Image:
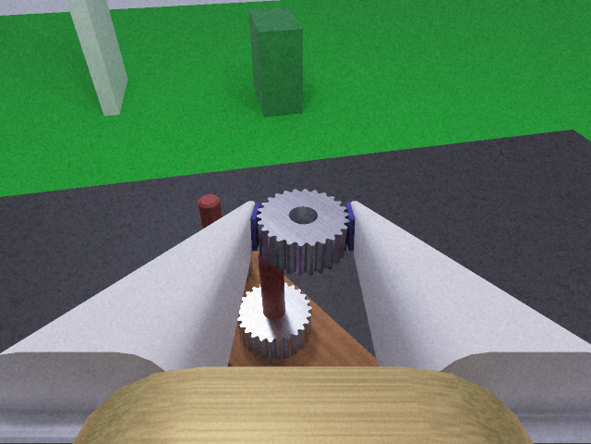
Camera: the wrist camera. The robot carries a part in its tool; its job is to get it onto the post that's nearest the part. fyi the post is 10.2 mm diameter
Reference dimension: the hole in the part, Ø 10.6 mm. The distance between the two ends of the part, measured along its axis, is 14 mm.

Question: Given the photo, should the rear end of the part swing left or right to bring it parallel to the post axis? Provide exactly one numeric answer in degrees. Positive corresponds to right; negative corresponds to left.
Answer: -1.7

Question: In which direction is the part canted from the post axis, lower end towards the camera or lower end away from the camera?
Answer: Towards

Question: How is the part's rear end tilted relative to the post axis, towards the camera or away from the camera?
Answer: Away

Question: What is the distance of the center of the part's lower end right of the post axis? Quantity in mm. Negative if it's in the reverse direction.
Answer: +13

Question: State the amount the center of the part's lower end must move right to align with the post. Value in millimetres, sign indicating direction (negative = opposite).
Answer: -13

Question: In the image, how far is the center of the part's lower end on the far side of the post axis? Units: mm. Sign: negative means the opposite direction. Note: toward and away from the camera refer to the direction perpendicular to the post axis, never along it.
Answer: -2
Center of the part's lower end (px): (302, 244)
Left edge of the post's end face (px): (260, 254)
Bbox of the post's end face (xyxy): [260, 247, 280, 261]
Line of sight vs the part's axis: 48.5°
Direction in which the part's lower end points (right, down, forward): [-0.03, 0.78, 0.63]
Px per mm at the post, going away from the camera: 1.8
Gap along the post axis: 7 mm
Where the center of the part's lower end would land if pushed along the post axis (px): (302, 257)
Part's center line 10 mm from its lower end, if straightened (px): (302, 224)
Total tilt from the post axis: 2.4°
